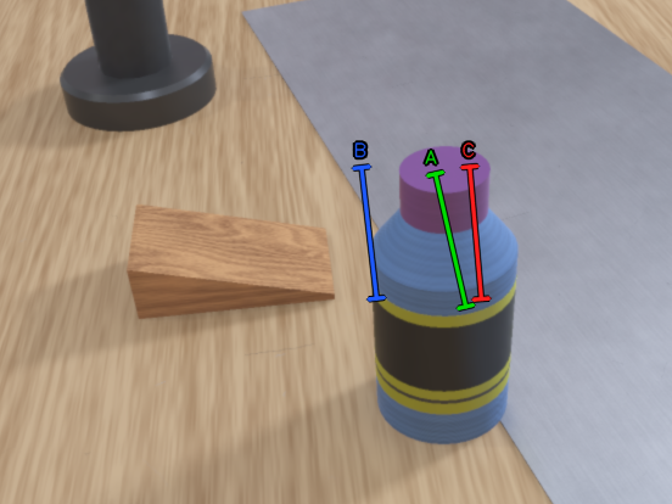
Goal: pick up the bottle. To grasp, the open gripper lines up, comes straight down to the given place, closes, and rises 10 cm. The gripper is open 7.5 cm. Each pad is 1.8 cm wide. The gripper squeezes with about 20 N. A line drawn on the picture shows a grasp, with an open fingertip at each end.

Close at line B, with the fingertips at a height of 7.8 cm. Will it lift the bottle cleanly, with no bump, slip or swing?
No
